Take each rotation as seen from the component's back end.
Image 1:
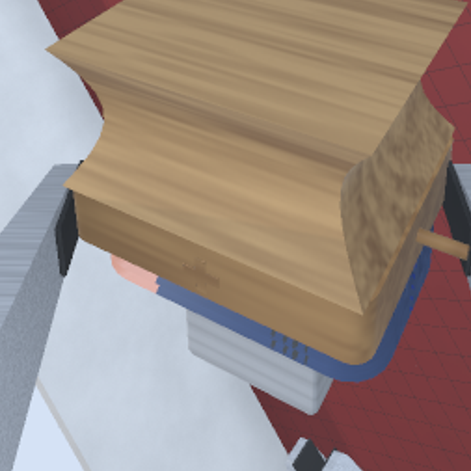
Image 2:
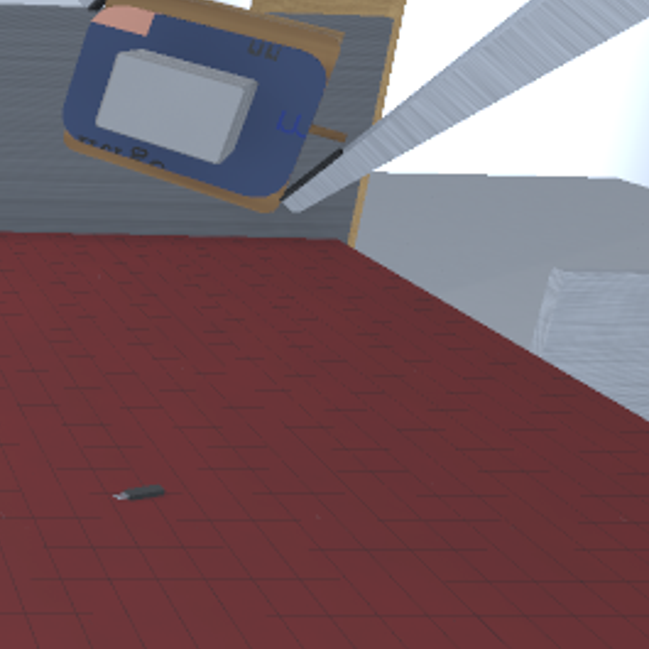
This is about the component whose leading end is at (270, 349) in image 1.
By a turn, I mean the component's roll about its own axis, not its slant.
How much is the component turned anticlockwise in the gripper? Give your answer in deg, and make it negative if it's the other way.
-29
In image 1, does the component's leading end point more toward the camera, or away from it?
away
